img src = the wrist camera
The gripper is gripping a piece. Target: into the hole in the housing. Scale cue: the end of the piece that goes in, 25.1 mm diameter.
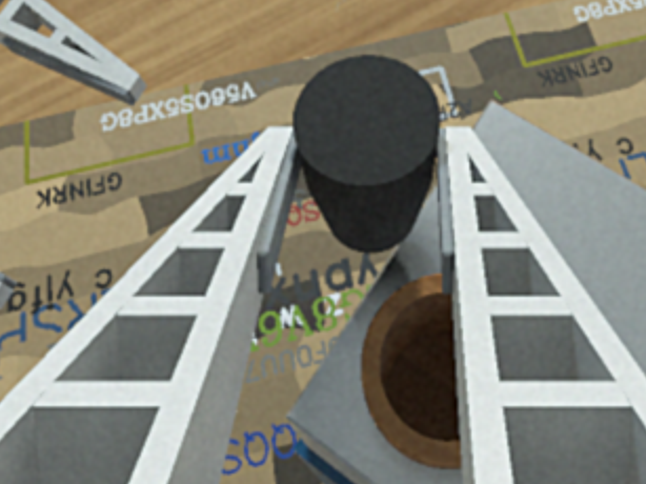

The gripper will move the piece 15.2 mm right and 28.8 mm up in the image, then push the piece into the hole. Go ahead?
No. That move goes the wrong way. Swing the piece's tail end 7° down in the image, pivoting on its leading end. Move the piece 15.2 mm right and 28.8 mm down in the image. Then push it straight in.
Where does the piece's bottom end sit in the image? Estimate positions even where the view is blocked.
(371, 208)
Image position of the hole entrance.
(447, 363)
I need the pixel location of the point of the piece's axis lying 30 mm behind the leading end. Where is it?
(367, 133)
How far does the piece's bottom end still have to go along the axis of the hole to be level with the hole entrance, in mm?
Hard to tell from nearly end-on: roughly 0 to 19 mm. A side view would help.
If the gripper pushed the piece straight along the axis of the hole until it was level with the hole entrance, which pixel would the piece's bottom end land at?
(372, 212)
